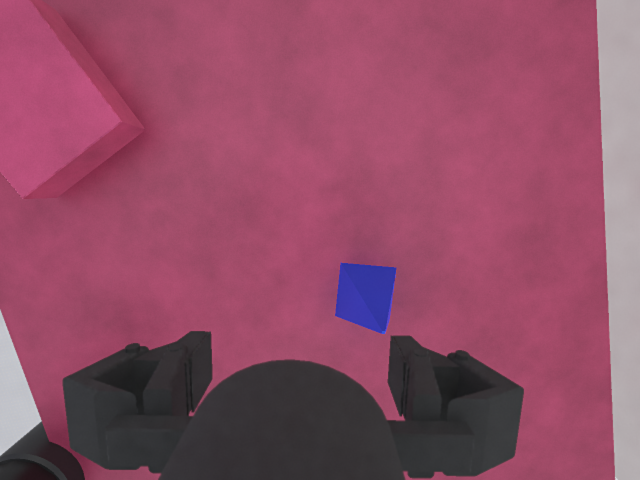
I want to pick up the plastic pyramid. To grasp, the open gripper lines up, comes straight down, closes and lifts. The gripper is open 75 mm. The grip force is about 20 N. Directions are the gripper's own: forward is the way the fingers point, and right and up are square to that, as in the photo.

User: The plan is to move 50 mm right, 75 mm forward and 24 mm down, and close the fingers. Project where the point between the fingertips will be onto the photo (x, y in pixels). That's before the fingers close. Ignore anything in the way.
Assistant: (380, 333)

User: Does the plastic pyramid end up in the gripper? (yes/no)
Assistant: no

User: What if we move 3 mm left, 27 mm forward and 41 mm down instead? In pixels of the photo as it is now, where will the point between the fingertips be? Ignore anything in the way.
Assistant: (297, 401)

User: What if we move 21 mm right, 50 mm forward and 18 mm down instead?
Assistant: (340, 342)

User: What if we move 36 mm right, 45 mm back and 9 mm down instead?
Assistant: (416, 471)

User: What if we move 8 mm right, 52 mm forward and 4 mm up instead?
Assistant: (320, 303)
